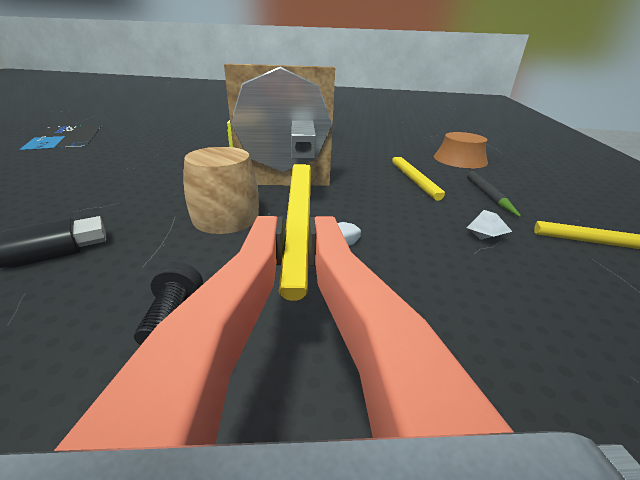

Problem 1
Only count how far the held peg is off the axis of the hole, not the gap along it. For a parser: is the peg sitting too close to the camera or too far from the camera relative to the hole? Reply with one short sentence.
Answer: It is too close to the camera.
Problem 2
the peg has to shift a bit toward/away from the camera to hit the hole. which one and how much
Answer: away, 2.5 mm
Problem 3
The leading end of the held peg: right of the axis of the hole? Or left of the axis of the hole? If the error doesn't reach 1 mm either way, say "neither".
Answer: Left
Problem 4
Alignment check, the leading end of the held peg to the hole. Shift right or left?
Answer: Right
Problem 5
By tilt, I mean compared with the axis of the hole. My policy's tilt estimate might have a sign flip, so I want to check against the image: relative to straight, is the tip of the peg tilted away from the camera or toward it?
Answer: The tip is tilted toward the camera.
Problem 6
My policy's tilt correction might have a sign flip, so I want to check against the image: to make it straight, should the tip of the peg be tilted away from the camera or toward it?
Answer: The tip should be tilted away from the camera.
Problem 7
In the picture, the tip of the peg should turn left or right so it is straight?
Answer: left
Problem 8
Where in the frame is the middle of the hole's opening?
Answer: (303, 147)
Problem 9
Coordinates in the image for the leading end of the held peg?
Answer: (301, 168)
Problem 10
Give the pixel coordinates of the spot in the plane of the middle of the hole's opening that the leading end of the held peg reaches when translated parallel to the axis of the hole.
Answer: (300, 142)
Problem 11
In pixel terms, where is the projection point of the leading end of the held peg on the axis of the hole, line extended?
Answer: (305, 173)
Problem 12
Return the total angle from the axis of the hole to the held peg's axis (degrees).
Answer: 8.7°
